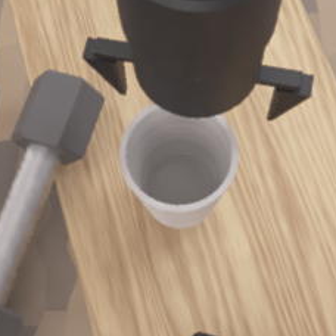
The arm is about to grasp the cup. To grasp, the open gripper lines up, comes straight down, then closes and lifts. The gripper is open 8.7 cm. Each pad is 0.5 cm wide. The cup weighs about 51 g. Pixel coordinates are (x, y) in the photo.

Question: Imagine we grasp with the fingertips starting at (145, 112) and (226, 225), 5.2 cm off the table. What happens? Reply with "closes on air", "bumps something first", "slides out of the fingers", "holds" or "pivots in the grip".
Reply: holds
